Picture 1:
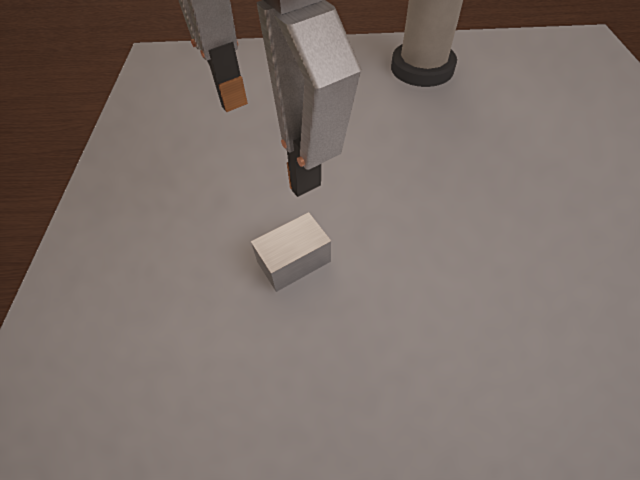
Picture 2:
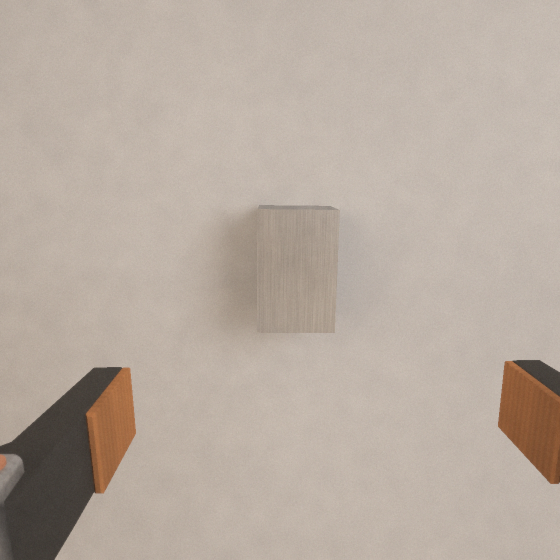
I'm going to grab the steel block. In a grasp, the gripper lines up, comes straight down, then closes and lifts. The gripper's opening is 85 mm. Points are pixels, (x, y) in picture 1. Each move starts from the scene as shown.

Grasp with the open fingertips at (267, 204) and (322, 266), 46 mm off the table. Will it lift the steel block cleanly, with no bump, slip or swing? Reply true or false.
false

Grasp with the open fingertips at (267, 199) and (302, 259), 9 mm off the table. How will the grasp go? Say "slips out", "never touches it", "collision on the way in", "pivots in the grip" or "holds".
collision on the way in

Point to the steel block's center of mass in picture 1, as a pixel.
(292, 251)

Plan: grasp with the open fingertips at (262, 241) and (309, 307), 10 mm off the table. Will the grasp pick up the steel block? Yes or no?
Yes

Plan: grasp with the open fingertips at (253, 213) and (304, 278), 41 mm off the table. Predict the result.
The fingers miss it, and close on air.

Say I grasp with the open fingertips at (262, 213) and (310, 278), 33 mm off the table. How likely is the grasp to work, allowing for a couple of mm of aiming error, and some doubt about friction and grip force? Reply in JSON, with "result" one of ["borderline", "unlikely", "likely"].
{"result": "borderline"}
